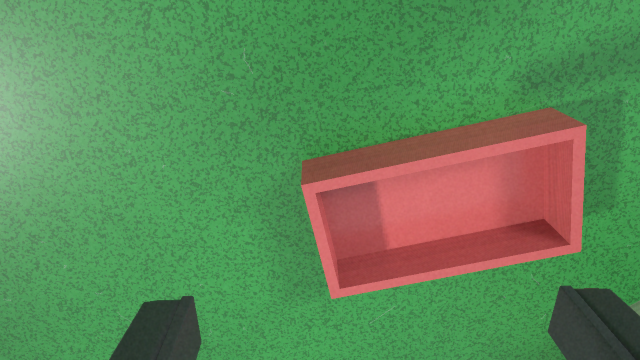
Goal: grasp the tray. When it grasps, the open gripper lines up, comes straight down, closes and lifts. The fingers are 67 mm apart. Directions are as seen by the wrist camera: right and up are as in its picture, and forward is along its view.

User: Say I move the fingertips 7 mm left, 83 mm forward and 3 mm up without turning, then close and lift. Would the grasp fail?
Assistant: No.

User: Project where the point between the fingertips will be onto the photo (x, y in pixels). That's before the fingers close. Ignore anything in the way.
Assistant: (328, 236)

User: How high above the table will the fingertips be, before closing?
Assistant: 12 mm
